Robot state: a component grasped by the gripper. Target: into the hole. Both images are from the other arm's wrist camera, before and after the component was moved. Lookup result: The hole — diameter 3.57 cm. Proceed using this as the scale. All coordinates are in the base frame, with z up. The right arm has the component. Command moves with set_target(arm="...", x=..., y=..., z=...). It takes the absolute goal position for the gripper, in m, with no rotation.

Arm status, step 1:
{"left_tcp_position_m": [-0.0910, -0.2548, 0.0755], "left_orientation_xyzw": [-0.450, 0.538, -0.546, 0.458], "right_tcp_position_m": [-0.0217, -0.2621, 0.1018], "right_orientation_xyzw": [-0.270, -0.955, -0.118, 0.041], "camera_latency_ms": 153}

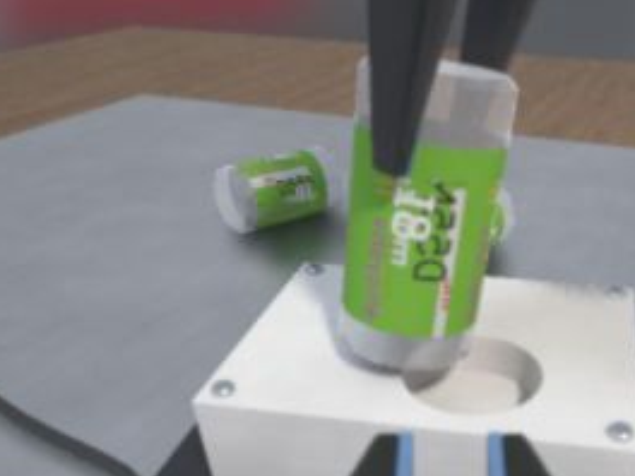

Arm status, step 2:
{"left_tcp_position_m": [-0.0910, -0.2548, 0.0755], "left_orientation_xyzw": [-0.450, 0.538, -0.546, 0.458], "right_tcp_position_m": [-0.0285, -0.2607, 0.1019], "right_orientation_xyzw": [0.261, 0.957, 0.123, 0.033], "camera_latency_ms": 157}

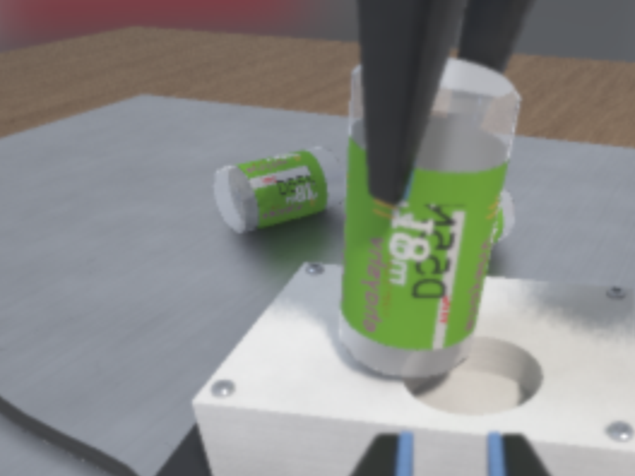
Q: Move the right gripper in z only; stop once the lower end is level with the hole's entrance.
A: set_target(arm="right", x=-0.0285, y=-0.2607, z=0.0992)
